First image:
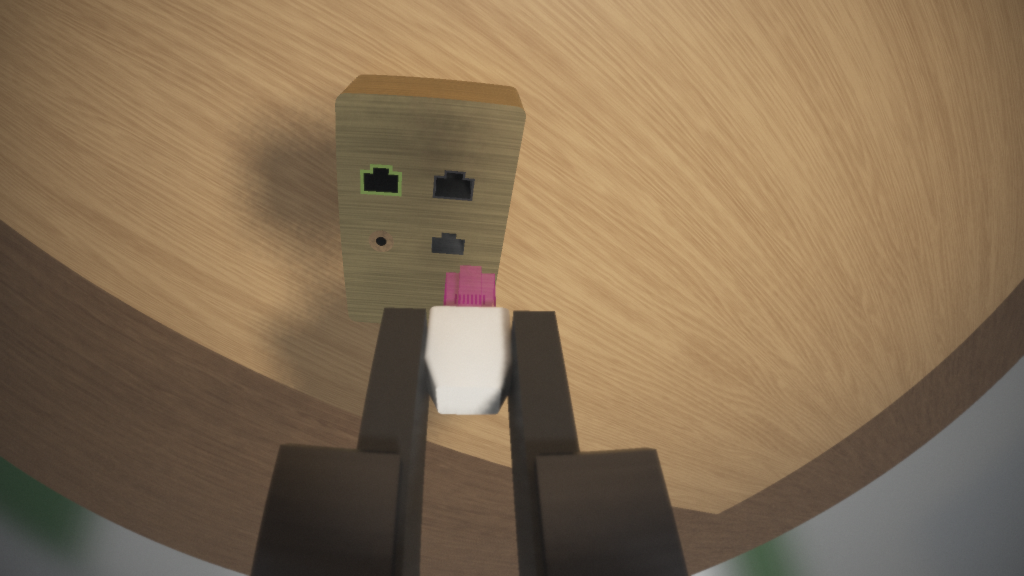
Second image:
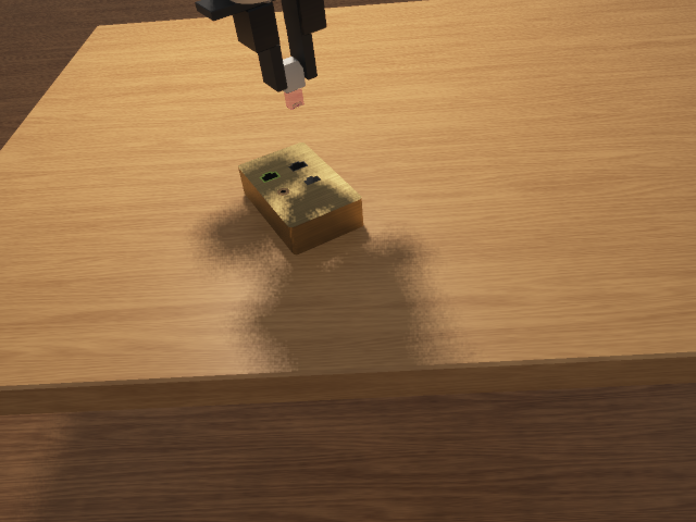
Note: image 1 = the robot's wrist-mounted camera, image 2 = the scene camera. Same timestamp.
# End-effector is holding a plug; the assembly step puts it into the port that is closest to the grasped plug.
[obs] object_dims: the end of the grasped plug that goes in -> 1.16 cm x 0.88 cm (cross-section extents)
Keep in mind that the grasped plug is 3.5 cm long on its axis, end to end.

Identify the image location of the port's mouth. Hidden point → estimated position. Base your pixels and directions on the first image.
[453, 188]
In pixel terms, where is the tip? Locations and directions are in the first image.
[470, 283]
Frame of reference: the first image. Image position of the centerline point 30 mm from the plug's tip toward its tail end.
[468, 380]
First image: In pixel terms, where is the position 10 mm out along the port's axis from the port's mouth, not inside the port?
[452, 202]
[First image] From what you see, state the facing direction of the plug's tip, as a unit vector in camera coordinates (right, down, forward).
[-0.06, -0.64, 0.76]
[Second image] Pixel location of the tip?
[295, 105]
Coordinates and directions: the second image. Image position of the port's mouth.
[298, 166]
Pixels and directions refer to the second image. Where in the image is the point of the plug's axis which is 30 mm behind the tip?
[288, 67]
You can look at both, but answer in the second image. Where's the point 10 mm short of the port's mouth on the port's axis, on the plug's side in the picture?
[296, 155]
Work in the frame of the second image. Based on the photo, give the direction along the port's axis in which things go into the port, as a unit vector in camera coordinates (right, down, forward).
[0.07, 0.74, 0.67]
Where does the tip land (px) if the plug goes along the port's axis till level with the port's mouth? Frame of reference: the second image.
[303, 163]
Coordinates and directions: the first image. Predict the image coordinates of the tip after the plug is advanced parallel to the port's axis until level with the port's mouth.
[469, 187]
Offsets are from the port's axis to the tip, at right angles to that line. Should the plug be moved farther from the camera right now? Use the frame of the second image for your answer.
No
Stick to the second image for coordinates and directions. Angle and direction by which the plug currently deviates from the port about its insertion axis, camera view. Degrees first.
5° counterclockwise
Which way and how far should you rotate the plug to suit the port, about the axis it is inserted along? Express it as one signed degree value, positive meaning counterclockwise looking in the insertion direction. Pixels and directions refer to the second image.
-5°
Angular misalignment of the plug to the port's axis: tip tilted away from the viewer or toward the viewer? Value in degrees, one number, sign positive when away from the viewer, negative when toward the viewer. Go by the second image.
0
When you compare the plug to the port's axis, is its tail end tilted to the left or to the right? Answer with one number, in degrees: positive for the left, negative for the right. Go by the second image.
1
